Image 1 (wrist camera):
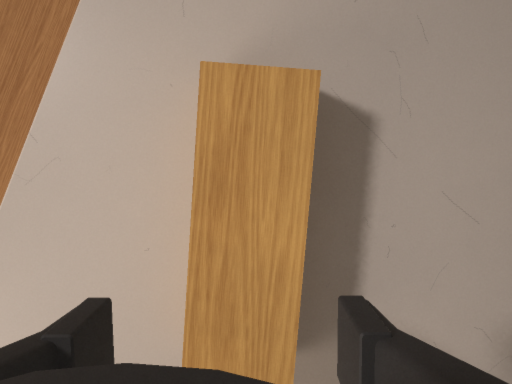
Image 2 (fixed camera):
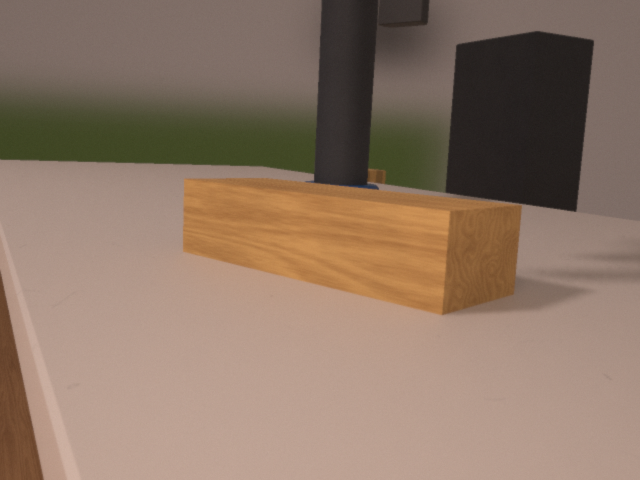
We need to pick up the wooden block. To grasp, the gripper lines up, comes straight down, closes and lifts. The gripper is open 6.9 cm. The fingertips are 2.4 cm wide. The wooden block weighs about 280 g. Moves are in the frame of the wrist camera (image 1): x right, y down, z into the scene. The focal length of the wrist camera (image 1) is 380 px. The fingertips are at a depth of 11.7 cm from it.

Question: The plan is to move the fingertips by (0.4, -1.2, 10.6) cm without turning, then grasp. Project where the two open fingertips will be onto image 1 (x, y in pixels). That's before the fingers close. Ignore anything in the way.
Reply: (188, 249) and (306, 248)

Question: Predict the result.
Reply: It's held firmly, and lifts cleanly.

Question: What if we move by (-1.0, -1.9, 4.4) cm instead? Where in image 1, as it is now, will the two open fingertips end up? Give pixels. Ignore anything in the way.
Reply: (127, 253) and (290, 251)

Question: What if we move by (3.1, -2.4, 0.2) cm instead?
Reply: (216, 258) and (436, 256)
